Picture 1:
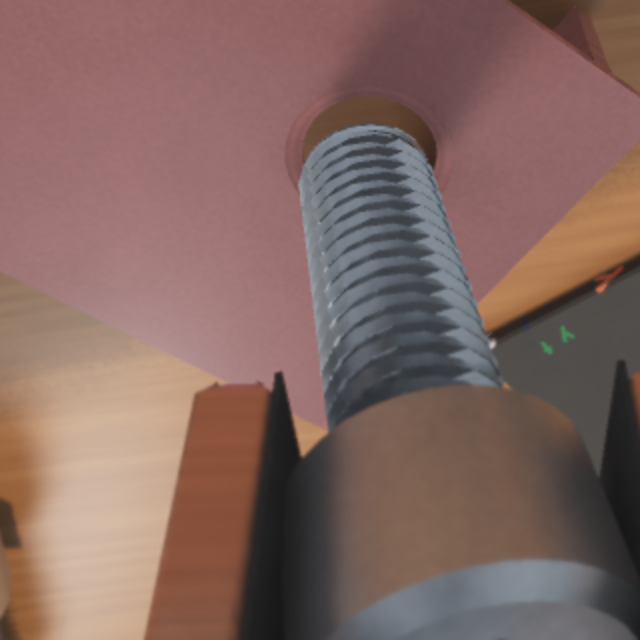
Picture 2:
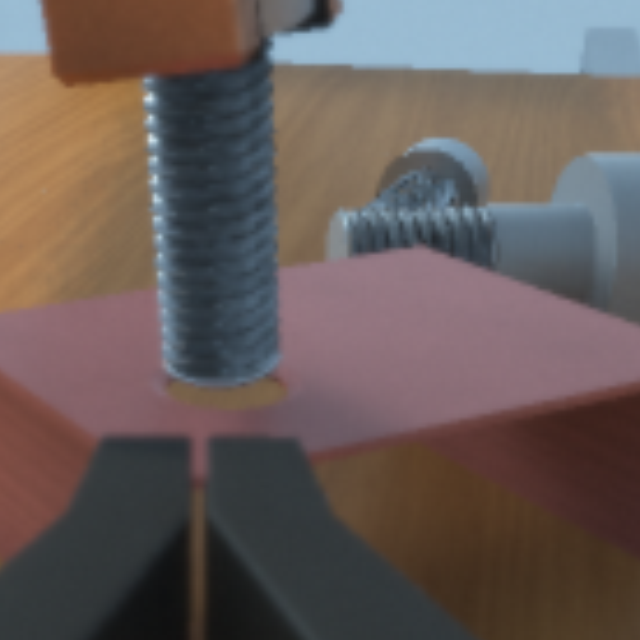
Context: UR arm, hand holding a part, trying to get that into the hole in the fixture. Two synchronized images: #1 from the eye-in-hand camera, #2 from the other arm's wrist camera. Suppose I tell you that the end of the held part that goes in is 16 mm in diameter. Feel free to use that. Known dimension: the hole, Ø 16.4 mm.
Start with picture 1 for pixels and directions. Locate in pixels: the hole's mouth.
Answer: [369, 159]
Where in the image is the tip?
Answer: [365, 176]
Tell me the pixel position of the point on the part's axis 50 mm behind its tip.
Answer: [448, 546]
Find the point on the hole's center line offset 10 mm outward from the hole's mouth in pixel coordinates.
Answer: [365, 207]
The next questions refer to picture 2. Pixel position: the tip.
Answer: [222, 362]
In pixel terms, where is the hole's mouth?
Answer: [226, 381]
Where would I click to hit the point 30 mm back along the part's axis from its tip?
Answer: [210, 145]
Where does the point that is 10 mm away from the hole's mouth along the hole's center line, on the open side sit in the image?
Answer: [229, 309]
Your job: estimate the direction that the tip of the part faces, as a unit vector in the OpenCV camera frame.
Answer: [0.09, 0.81, 0.58]
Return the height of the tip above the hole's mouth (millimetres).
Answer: 2.4 mm
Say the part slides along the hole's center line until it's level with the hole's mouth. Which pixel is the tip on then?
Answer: [221, 379]
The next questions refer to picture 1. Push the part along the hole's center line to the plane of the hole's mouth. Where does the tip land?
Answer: [366, 165]
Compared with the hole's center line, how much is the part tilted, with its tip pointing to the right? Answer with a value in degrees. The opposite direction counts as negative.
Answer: -10
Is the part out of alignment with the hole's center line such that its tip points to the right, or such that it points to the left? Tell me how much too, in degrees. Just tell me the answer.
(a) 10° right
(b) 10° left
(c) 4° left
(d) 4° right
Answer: b
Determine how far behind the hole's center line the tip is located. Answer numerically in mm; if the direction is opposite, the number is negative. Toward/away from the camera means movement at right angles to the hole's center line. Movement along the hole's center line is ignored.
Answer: +1.0
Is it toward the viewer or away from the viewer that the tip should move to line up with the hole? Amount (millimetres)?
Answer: Toward, 1.0 mm
